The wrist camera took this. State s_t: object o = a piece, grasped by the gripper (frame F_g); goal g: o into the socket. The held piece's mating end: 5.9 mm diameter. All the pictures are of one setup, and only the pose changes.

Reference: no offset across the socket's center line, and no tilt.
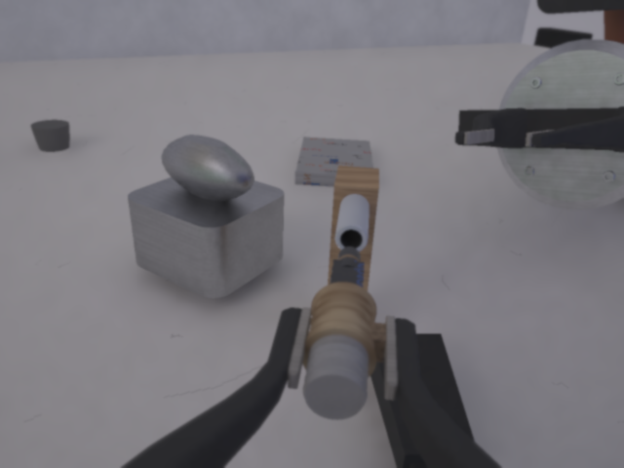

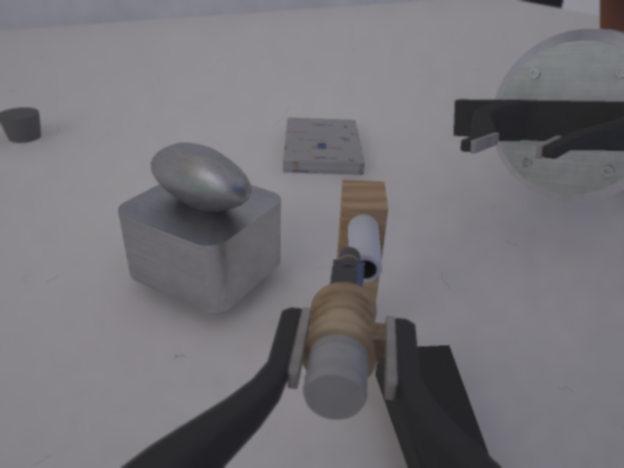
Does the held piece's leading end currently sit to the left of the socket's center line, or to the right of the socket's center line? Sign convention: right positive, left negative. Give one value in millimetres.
-4.2
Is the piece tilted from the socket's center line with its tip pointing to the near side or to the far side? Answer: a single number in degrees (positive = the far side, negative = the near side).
5
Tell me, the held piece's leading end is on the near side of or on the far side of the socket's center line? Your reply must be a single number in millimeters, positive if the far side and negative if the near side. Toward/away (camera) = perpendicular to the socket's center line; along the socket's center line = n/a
-5.8

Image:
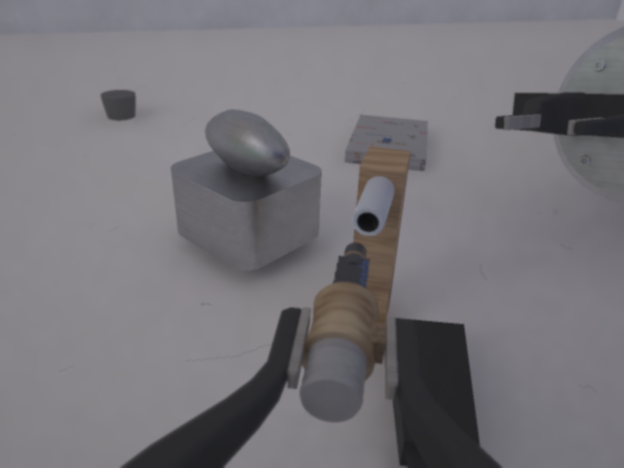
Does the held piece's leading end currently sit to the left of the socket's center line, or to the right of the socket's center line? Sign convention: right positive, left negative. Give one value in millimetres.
-0.3
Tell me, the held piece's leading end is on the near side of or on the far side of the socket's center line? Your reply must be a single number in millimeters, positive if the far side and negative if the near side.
3.0

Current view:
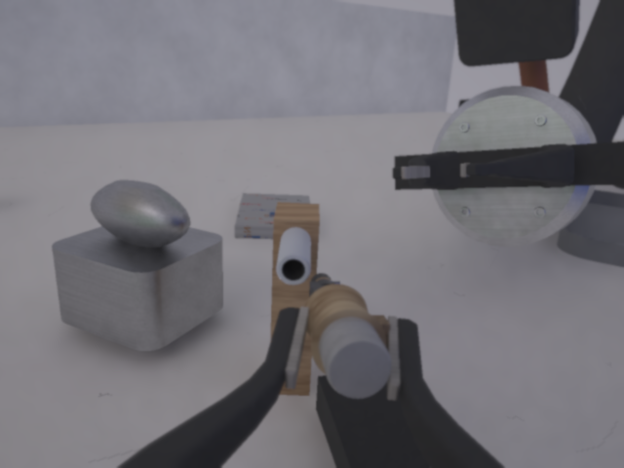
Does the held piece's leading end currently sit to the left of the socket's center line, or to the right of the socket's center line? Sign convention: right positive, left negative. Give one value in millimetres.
7.6
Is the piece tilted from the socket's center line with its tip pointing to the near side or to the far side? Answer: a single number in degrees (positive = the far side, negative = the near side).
8
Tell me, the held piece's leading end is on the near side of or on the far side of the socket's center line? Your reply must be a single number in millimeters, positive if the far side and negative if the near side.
3.5

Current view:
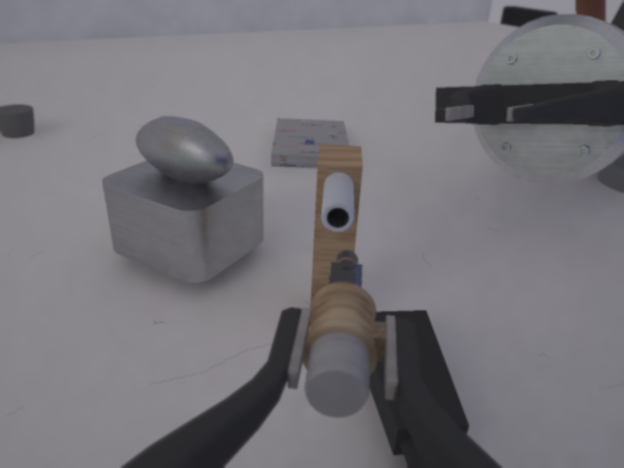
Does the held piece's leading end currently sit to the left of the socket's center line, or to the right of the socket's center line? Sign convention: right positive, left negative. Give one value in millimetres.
2.6
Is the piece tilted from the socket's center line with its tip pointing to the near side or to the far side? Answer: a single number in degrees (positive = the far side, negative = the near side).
4
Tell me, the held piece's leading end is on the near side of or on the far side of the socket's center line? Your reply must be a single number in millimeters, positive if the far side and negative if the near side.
6.7
